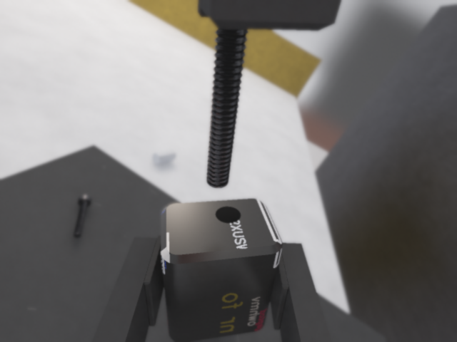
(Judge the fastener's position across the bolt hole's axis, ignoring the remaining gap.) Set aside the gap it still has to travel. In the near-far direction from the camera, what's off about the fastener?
It's too near the camera.
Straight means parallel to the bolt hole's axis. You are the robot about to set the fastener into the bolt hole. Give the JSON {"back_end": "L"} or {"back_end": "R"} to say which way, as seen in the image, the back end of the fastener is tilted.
{"back_end": "R"}
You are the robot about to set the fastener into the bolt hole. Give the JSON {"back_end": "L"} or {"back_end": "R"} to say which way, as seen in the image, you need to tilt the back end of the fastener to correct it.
{"back_end": "L"}
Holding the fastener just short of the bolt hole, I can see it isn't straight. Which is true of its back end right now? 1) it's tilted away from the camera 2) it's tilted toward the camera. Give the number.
2
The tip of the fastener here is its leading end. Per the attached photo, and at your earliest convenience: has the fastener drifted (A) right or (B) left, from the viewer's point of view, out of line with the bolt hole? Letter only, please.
B
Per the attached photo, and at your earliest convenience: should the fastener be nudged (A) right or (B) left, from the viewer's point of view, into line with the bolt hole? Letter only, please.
A
